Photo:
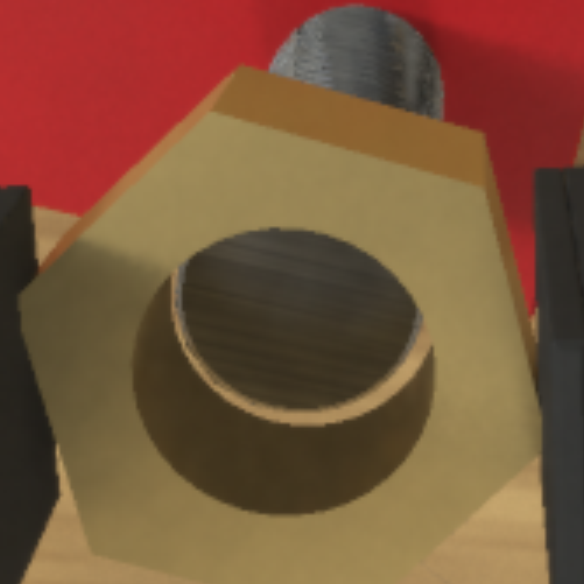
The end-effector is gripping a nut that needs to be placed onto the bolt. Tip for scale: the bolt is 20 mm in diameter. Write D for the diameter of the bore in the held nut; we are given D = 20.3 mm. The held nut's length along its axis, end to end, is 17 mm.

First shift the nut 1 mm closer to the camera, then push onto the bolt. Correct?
Not yet. That move goes the wrong way. Move the nut 1 mm farther from the camera. Then push it straight on.
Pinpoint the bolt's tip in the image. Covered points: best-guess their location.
[299, 299]
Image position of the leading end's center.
[305, 298]
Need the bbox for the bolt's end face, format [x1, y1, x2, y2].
[182, 186, 416, 408]
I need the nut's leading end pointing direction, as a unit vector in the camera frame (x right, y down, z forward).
[-0.03, -0.21, 0.98]
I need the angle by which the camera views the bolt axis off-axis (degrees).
19
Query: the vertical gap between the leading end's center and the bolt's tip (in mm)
3
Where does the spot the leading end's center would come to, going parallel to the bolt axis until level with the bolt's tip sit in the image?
[309, 284]
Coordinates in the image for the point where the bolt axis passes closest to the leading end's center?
[296, 312]
